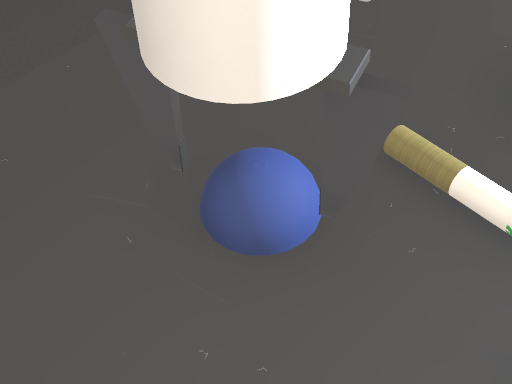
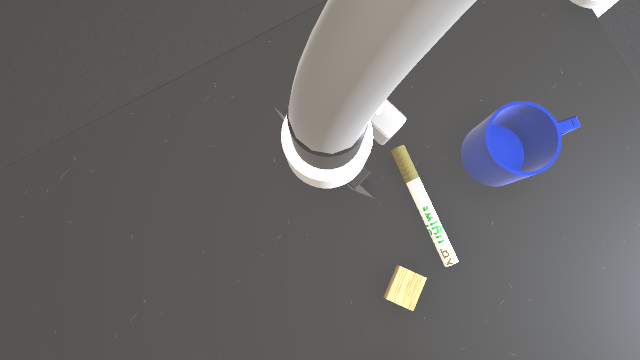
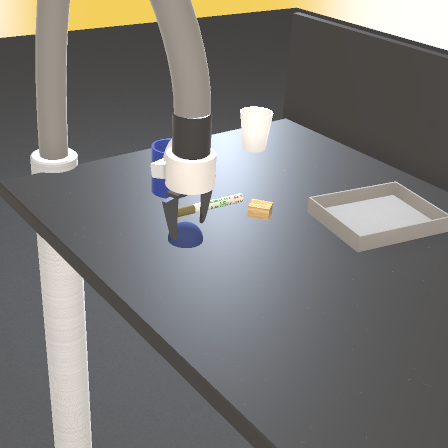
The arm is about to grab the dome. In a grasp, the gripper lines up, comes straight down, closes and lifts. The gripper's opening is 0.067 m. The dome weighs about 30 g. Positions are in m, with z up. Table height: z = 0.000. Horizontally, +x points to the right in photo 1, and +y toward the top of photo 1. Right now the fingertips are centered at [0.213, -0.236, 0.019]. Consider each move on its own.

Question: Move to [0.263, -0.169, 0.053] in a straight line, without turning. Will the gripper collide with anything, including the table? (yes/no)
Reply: no

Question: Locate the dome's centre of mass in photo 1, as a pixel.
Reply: [260, 192]

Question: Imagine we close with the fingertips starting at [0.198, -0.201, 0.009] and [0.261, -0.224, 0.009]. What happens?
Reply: It slips out as the fingers close.
